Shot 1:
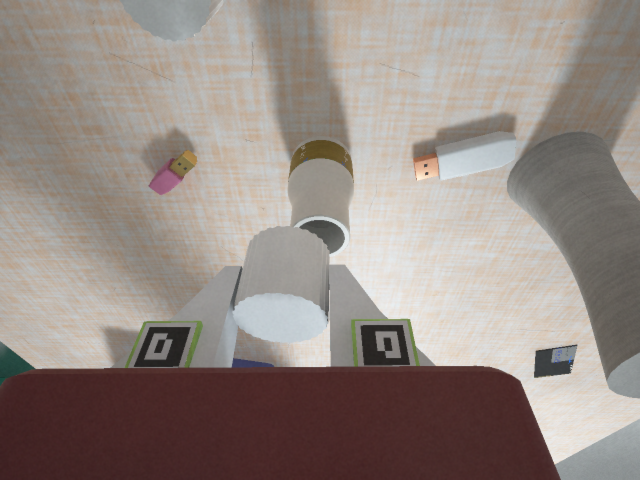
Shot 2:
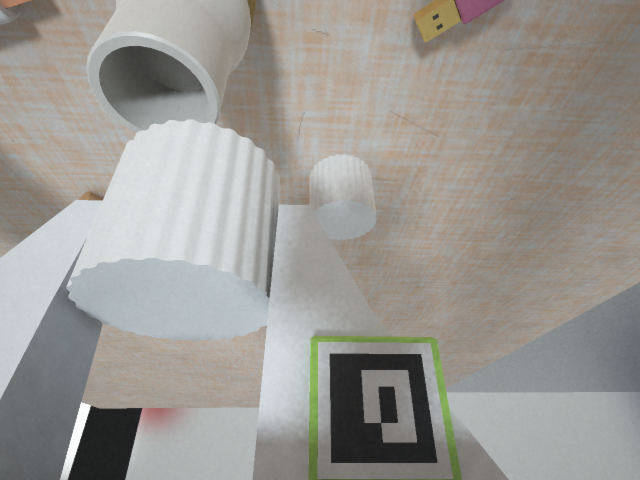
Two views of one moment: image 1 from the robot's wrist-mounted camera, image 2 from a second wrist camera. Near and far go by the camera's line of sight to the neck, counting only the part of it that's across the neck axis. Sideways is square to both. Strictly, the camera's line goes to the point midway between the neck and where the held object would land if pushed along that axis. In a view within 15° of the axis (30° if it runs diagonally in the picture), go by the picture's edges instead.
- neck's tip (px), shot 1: (319, 238)
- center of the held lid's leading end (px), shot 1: (288, 255)
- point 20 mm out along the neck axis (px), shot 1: (318, 274)
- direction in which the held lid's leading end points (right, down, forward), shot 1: [0.03, -0.73, 0.68]
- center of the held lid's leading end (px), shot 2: (205, 183)
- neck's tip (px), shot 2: (156, 96)
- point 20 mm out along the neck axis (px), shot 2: (130, 163)
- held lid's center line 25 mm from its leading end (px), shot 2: (182, 291)
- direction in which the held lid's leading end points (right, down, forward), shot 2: [-0.03, -0.82, 0.57]
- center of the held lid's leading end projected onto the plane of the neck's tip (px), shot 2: (217, 129)
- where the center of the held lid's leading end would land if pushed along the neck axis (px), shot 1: (292, 224)

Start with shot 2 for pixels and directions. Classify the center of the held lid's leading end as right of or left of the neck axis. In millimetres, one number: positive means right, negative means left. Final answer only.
13.8

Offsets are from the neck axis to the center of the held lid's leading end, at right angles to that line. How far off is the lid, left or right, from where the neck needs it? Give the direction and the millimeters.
13.8 mm right

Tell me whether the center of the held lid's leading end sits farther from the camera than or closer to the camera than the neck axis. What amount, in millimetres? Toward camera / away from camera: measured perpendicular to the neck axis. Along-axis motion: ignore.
farther, 2.1 mm

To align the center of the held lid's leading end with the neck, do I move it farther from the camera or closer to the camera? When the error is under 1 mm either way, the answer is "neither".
closer

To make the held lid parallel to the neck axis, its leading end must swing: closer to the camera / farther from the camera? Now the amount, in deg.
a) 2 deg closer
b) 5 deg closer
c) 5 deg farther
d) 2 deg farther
a

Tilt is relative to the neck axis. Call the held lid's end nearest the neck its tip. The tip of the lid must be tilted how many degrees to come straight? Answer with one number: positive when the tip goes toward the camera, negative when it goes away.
+2°

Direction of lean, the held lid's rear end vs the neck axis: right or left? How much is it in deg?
0 deg
